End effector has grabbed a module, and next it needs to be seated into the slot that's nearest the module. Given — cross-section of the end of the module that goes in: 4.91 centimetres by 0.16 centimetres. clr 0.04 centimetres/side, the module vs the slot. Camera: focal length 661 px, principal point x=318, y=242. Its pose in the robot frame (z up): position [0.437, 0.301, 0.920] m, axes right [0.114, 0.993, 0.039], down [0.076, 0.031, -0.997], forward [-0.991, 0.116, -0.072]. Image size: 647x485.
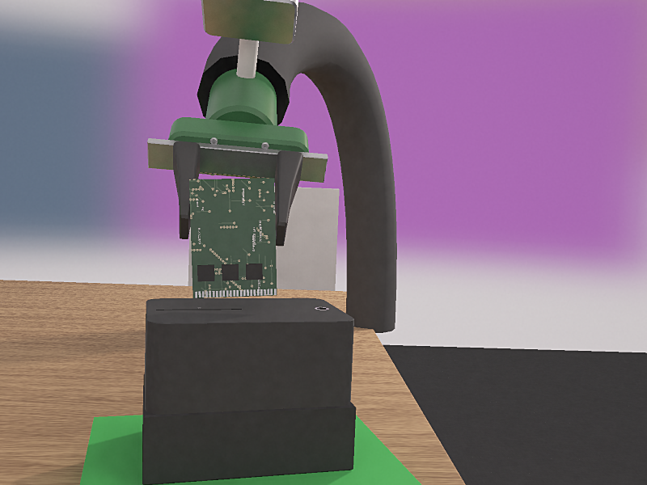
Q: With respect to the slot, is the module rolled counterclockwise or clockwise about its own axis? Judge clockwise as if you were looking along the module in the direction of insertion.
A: clockwise
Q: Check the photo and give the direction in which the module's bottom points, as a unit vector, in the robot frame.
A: [-0.01, 0.06, -1.00]
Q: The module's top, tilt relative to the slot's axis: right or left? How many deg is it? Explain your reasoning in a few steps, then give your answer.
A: Bottom at x=235, y=296
50 mm back along its center line: x=232, y=212
If it were straight, that would be at x=237, y=212
The difference has a component of 4.9 px left
At about 1.73 px/mm, that's 4.9 / 1.73 = 2.8 mm
Its top leans asin(2.8 / 50) = 3° that way, so its bottom points right
So: left, 3°
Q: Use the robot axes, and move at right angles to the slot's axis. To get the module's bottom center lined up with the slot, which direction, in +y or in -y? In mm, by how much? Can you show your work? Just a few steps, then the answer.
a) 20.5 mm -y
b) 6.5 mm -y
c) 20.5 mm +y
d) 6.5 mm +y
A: Move right ≈ -20.4 mm, along [-0.03, 1.00, 0.00]
Move away from the camera ≈ 1.8 mm, along [-1.00, -0.03, 0.00]
y: -20.4 × 1.0 + 1.8 × -0.03 = -20.5 mm
So: a
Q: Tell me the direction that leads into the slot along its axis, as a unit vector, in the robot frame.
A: [0.00, 0.00, -1.00]
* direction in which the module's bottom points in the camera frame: [0.02, 1.00, 0.09]
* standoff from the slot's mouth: 8.2 mm
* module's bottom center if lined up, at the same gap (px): x=200, y=295
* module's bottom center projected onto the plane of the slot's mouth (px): x=234, y=310
